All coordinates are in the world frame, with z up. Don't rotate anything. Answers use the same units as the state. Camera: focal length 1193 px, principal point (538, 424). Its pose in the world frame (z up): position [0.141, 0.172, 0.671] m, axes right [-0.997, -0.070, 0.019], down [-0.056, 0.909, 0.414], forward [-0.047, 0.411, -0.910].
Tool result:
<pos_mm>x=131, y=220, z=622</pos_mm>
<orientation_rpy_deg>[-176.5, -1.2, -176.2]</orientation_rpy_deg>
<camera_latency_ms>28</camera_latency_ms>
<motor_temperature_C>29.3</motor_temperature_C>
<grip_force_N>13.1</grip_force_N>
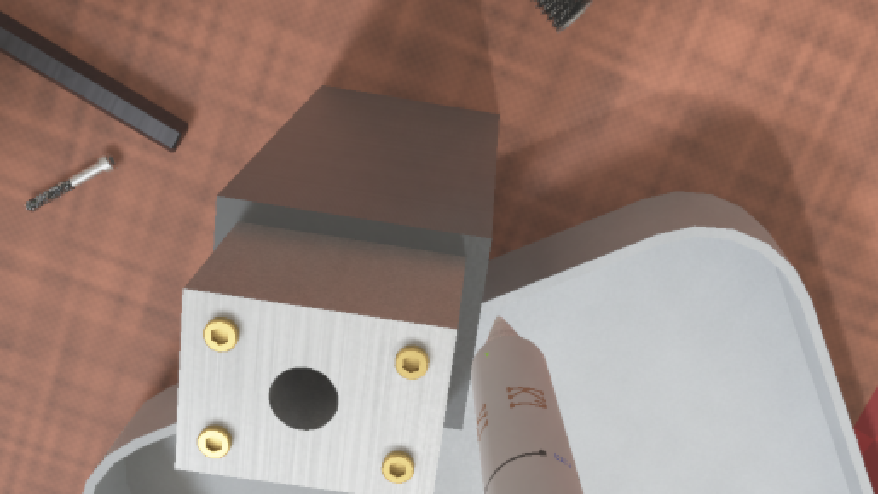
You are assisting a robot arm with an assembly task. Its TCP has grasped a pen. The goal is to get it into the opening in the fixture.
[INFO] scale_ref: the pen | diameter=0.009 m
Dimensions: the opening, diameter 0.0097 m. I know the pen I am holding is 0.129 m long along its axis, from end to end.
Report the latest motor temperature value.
29.3 C

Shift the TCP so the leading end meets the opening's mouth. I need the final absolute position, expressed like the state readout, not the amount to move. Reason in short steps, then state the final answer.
Now at x=131, y=220, z=622
Move by x=26, y=15, z=-4
x: 131 + 26 = 157
y: 220 + 15 = 235
z: 622 - 4 = 618
Final answer: x=157, y=235, z=618

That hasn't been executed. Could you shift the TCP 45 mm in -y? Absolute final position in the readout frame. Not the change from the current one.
x=131, y=175, z=622
